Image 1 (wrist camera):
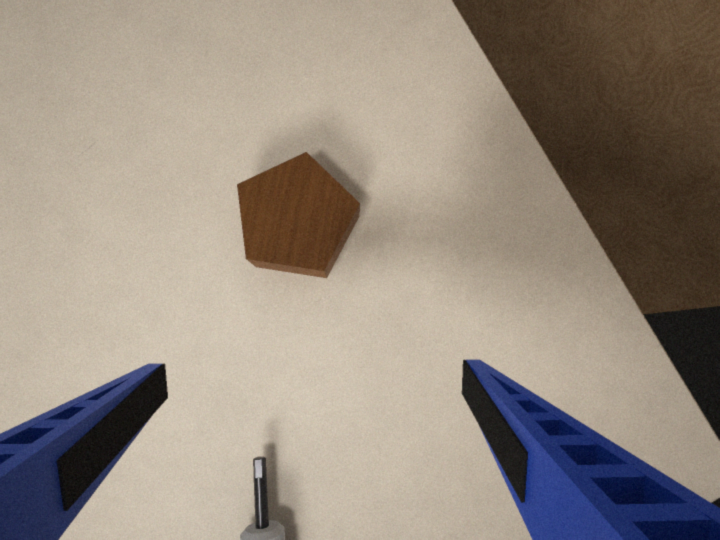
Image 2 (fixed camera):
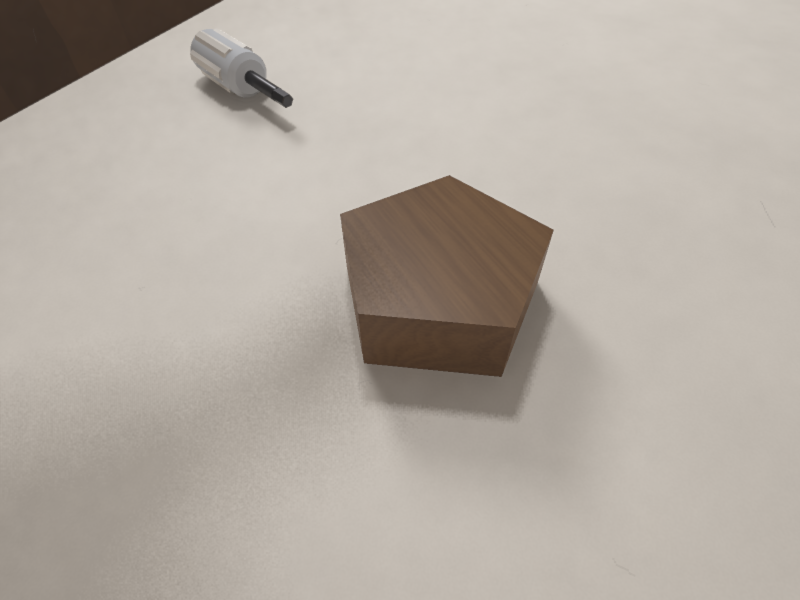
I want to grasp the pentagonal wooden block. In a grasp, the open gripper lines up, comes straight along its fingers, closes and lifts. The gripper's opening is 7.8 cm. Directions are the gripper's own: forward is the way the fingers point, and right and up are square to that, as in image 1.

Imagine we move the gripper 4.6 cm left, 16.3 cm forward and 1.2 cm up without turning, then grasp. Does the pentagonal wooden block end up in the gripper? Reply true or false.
false

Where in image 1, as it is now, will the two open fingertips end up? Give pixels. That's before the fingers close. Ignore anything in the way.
[200, 252] and [325, 251]

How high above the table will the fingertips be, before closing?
1.4 cm
